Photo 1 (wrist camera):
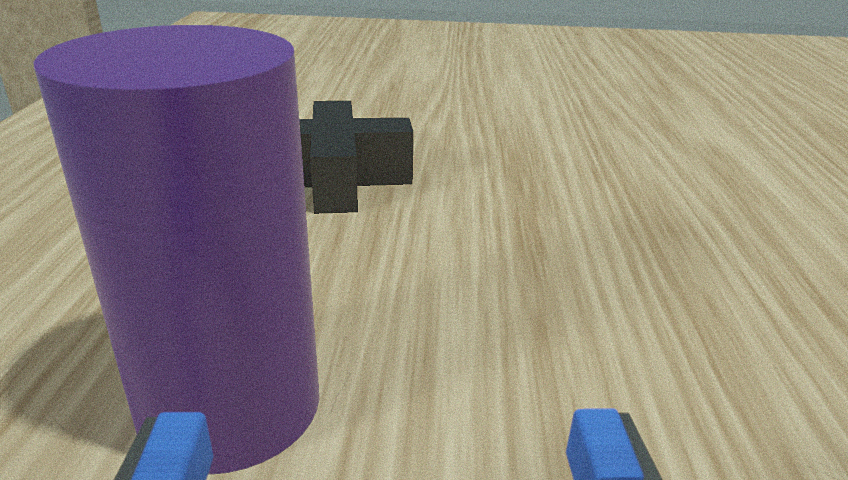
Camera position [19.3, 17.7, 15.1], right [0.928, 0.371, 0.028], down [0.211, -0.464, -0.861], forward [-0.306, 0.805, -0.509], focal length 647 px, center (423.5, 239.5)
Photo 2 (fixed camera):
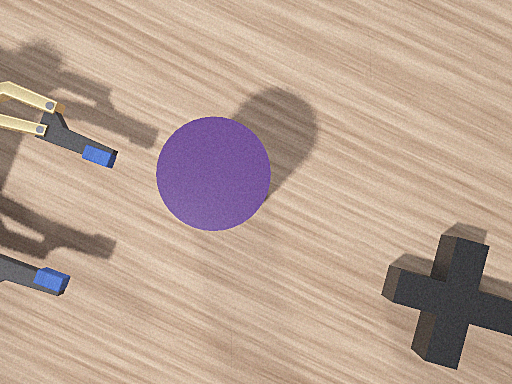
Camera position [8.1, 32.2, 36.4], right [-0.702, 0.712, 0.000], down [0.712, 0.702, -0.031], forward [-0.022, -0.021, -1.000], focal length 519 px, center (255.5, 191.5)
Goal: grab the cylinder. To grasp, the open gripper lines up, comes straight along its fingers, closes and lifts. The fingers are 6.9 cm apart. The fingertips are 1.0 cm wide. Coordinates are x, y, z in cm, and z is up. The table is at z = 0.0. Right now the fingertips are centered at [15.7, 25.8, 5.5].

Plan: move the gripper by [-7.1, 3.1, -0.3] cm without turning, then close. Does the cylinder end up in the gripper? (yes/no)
yes
